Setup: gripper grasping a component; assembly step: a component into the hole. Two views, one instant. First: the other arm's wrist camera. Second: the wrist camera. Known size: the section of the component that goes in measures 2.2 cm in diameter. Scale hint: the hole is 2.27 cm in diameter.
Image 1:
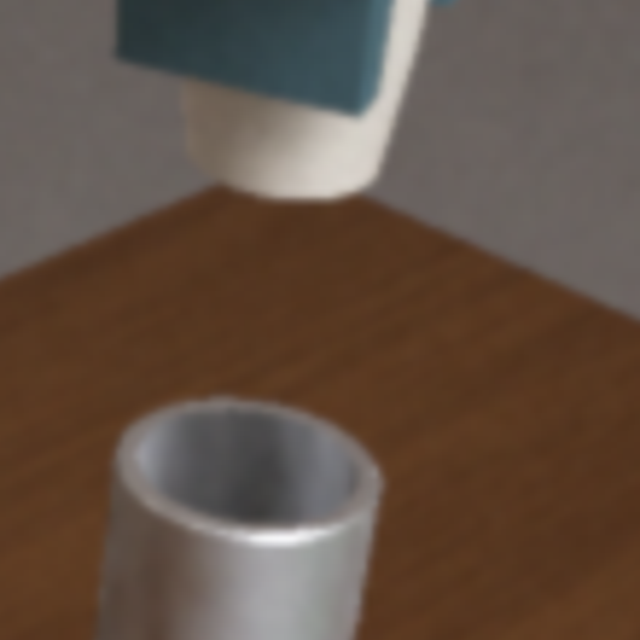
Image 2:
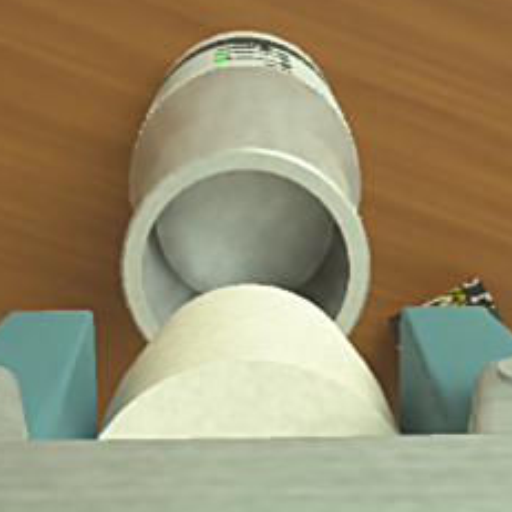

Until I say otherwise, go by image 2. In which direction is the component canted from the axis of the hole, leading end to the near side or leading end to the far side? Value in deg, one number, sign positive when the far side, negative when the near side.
-1
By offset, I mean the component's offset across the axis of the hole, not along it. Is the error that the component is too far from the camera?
Yes
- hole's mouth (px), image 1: (248, 465)
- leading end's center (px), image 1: (281, 155)
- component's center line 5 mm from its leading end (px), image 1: (288, 106)
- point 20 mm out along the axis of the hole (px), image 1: (274, 289)
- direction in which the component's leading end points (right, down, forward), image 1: [-0.08, 0.79, 0.61]
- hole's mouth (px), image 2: (245, 271)
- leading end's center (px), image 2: (248, 388)
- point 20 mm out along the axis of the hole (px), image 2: (246, 326)
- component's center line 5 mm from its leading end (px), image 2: (248, 410)
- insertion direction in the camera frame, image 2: [-0.02, -0.24, 0.97]
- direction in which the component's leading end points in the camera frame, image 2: [-0.02, -0.25, 0.97]
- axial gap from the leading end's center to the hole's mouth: 34.0 mm
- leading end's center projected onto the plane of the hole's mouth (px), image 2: (247, 281)
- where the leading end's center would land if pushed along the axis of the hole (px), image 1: (237, 463)
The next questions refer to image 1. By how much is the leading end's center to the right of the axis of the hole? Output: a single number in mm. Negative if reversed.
-1.1
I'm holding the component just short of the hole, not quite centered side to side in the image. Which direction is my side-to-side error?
Leftward.
